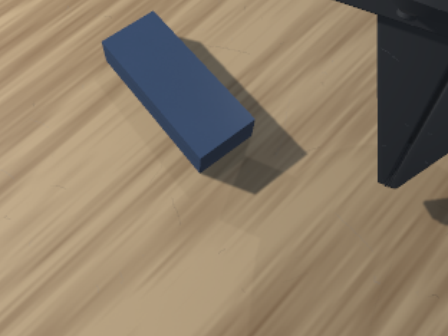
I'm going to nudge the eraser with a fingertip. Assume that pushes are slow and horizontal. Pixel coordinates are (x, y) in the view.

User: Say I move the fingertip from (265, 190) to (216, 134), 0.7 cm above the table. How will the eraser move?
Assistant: It slides along with almost no turn.
